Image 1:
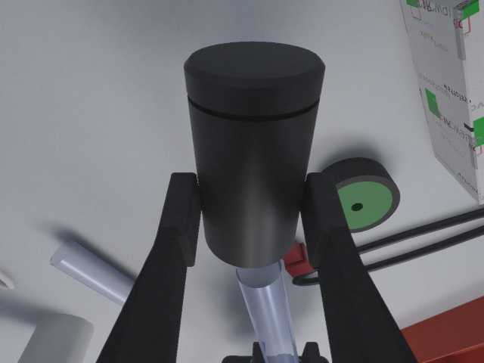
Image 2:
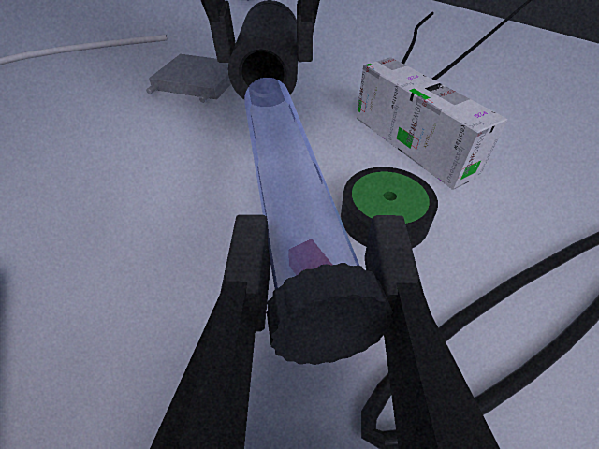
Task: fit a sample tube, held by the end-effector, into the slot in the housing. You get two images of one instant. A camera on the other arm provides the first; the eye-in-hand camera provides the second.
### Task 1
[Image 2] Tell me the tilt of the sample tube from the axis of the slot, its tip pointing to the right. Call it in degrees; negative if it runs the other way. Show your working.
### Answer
Tip at (267, 99)
50 mm back along its center line: (284, 162)
If it were straight, that would be at (255, 173)
The difference has a component of 26.6 px to the right
At about 3.12 px/mm, that's 26.6 / 3.12 = 8.5 mm
Its rear end leans asin(8.5 / 50) = 10° that way, so its tip points to the left
Answer: -10
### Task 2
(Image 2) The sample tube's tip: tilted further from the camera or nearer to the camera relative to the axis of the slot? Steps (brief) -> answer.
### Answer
Tip at (267, 99)
50 mm back along its center line: (284, 162)
If it were straight, that would be at (255, 173)
The difference has a component of 14.8 px nearer to the camera
At about 2.48 px/mm, that's 14.8 / 2.48 = 6.0 mm
Its rear end leans asin(6.0 / 50) = 7° that way, so its tip points further from the camera
Answer: further
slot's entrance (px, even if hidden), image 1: (249, 229)
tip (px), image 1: (257, 266)
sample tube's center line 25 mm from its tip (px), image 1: (266, 300)
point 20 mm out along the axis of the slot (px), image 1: (248, 262)
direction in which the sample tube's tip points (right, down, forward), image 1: [-0.20, -0.81, -0.56]
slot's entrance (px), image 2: (262, 74)
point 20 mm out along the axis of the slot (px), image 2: (258, 94)
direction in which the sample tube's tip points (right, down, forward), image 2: [-0.18, -0.66, 0.73]
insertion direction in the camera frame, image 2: [0.01, -0.73, 0.69]
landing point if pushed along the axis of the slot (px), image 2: (271, 75)
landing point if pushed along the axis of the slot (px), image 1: (260, 228)
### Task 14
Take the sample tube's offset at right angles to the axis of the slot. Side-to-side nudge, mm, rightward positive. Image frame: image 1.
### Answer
-3.7 mm
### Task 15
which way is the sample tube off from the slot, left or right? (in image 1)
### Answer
right
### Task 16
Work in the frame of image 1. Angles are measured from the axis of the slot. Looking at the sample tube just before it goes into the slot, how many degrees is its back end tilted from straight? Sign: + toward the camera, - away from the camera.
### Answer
+3°
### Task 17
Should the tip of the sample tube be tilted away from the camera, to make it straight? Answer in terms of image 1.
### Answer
No
